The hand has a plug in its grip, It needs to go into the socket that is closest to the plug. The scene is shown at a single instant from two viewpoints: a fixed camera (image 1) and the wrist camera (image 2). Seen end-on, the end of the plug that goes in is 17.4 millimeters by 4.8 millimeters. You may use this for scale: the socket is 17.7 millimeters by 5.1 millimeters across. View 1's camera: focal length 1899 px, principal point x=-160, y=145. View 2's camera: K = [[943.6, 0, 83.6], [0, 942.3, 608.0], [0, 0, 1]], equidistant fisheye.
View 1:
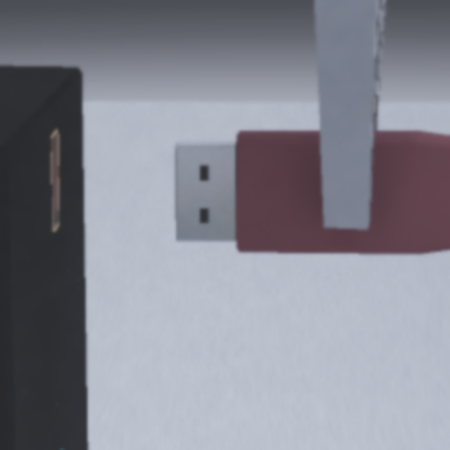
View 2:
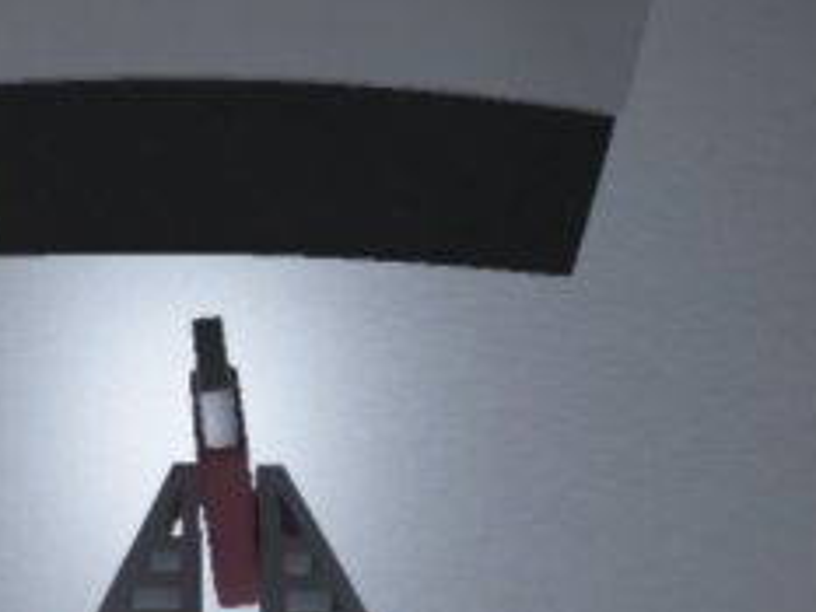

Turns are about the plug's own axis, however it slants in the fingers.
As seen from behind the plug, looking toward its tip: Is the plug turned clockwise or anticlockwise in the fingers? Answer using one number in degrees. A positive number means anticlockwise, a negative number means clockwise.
-3
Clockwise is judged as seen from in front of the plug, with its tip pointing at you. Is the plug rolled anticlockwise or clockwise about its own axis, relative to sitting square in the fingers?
Anticlockwise
